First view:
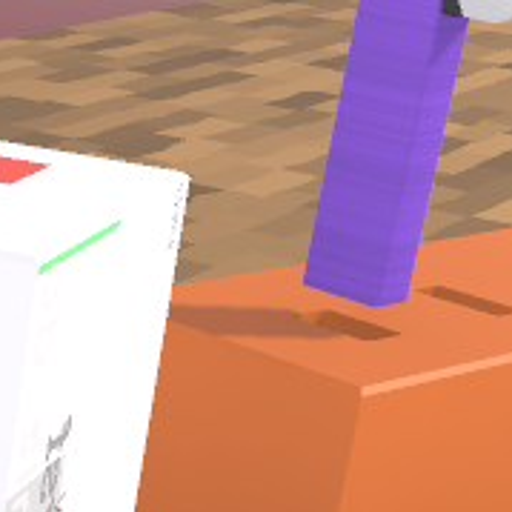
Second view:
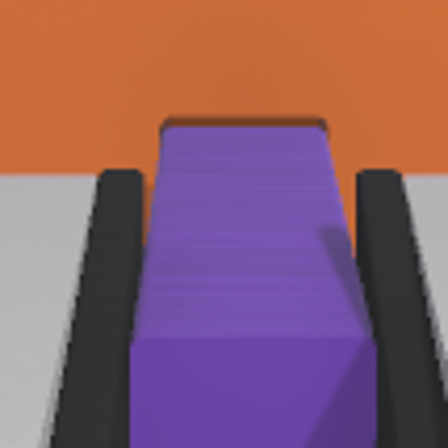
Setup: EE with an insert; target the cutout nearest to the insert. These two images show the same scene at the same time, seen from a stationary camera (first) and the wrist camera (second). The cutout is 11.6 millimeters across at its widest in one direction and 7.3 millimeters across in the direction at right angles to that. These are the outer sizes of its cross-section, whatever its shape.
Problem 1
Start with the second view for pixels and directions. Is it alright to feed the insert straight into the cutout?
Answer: Yes. It's lined up and straight, so push it straight in.
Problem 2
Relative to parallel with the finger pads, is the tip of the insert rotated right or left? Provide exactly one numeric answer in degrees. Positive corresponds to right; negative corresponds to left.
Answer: 0
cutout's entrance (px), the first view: [346, 325]
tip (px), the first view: [354, 292]
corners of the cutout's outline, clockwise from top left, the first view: [289, 316], [326, 308], [404, 334], [367, 341]
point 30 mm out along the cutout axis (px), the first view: [397, 73]
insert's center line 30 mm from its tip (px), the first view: [407, 38]
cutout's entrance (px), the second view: [244, 169]
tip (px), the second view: [244, 177]
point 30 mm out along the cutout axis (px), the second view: [244, 266]
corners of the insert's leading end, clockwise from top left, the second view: [161, 127], [326, 127], [326, 226], [161, 226]
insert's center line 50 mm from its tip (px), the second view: [251, 374]
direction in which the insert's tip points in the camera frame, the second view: [-0.01, -0.15, 0.99]
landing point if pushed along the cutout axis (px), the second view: [243, 166]
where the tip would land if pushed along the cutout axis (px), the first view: [347, 324]
